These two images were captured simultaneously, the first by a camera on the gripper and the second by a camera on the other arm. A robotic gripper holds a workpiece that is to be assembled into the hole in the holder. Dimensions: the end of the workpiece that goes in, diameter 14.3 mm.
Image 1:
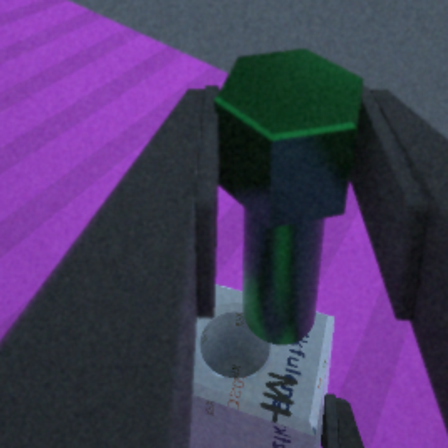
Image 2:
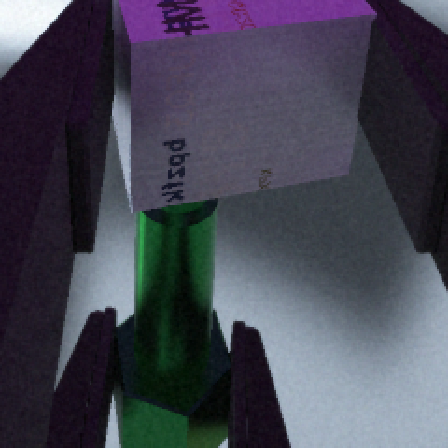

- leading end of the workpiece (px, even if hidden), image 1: (278, 312)
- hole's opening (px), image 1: (235, 338)
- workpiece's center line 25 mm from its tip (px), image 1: (283, 223)
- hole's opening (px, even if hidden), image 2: (230, 135)
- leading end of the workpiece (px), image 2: (177, 186)
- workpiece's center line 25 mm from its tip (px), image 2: (173, 299)
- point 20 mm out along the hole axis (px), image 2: (223, 221)
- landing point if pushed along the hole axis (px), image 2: (178, 141)
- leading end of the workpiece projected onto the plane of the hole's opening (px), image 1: (276, 349)

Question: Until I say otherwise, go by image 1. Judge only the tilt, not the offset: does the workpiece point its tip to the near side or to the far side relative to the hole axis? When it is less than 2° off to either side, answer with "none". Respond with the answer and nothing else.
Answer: far side

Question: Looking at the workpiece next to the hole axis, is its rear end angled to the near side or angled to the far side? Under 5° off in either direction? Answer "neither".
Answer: near side

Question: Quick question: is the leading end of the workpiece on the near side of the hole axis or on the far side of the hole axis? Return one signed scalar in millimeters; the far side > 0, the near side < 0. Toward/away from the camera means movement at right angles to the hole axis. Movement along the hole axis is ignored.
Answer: -1.6

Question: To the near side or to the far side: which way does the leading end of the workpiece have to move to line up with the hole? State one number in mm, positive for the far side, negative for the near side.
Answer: 1.6

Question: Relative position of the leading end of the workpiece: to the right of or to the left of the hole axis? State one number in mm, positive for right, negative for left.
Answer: 8.6

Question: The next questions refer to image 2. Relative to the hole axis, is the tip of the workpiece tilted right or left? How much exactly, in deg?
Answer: 0°

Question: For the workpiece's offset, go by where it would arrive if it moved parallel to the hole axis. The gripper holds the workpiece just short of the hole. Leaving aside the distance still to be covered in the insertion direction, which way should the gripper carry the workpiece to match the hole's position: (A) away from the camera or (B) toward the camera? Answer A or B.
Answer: A

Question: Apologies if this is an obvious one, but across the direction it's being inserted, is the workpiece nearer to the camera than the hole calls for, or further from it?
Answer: nearer
